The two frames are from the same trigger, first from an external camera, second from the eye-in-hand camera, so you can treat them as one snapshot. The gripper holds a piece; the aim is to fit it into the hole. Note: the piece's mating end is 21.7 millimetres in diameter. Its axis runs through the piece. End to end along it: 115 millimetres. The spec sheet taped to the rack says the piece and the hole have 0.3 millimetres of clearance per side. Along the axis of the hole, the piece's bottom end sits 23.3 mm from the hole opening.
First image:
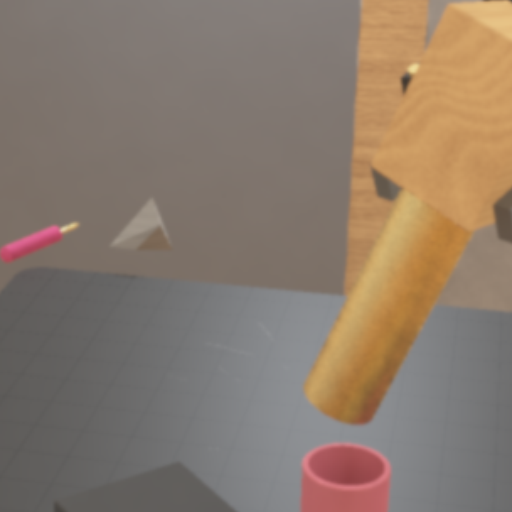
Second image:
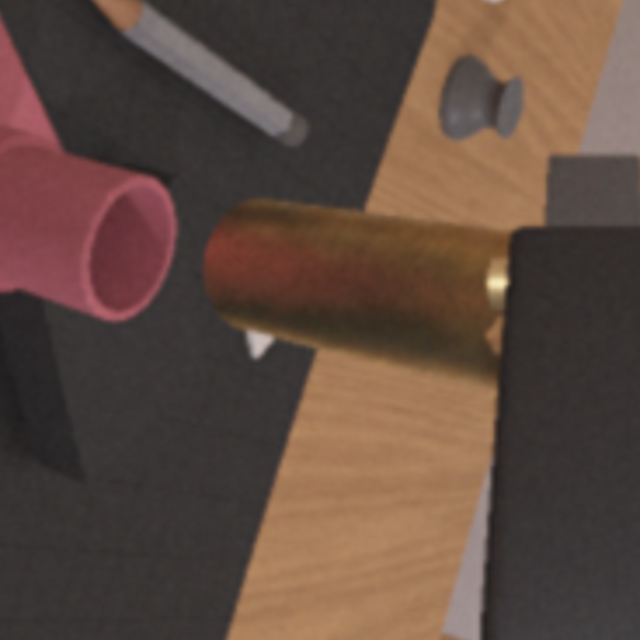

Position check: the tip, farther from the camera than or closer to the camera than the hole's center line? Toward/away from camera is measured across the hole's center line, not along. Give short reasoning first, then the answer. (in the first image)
The first image: tip at (338, 399), hole at (346, 465)
The second image: tip at (256, 264), hole at (131, 249)
Let g be the gap along the axis, d the offset away from the first image's camera, and s the offset to the right in the first image
s ≈ -3.3 mm
In the first image it looks 18.1 mm out along the axis: 0.86 g + 0.52 d = 18.1
In the second image it looks -3.7 mm across the axis (down is positive): 1.0 d + 0.01 s = -3.7
Solving: g = 23.3 mm, d = -3.7 mm
=> Closer

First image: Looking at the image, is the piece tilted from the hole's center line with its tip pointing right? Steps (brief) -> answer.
Tip at (338, 399)
50 mm back along its center line: (414, 254)
If it were straight, that would be at (348, 234)
The difference has a component of 67.2 px right
At about 3.8 px/mm, that's 67.2 / 3.8 = 17.7 mm
Its rear end leans asin(17.7 / 50) = 21° that way, so its tip points left
=> No

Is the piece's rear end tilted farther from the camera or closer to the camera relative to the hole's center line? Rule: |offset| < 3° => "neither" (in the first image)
Closer
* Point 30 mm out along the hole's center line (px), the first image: (352, 373)
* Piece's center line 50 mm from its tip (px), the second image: (481, 306)
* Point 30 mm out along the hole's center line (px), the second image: (274, 293)
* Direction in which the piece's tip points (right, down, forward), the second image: [-0.80, -0.11, 0.59]
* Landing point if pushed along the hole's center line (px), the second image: (148, 232)
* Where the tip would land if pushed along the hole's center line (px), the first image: (334, 470)

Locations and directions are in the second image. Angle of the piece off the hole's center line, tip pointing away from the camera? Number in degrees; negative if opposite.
21

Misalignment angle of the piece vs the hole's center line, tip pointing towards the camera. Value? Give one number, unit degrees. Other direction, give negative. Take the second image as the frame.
-21
